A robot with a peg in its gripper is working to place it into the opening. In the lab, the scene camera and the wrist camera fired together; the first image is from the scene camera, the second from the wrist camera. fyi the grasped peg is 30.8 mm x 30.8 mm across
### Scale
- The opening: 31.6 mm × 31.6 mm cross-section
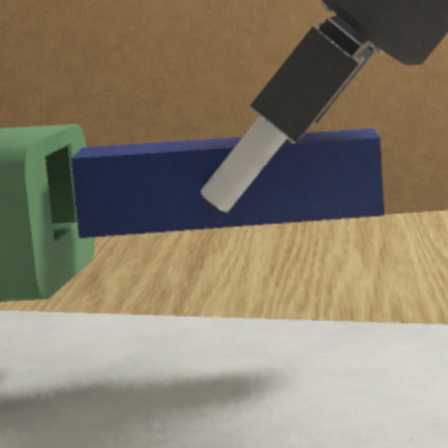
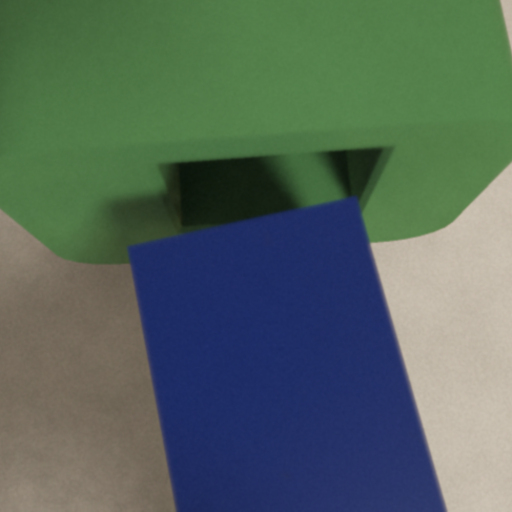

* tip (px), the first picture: [80, 191]
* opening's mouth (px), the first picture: [62, 191]
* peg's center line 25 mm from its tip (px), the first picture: [145, 187]
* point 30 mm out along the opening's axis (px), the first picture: [138, 187]
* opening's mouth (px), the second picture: [270, 196]
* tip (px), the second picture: [245, 249]
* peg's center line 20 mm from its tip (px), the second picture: [276, 378]
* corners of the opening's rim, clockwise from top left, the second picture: [155, 166], [387, 149], [354, 218], [182, 232]
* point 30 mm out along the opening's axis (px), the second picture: [289, 389]
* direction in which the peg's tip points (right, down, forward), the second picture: [-0.24, -0.94, 0.26]
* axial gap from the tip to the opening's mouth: 8.4 mm
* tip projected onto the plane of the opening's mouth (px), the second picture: [241, 198]
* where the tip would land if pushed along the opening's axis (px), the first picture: [59, 192]
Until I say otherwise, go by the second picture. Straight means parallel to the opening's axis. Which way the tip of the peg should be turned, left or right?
It should be turned to the right.
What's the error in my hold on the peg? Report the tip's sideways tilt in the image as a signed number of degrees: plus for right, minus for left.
-8.2°
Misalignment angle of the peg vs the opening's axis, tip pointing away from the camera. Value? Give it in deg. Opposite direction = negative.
-0.7
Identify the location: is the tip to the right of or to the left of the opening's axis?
left
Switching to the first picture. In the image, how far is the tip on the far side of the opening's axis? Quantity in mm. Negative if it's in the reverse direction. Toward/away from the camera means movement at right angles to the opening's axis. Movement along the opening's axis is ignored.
-4.6
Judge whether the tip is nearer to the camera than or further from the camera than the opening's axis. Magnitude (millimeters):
4.6 mm nearer
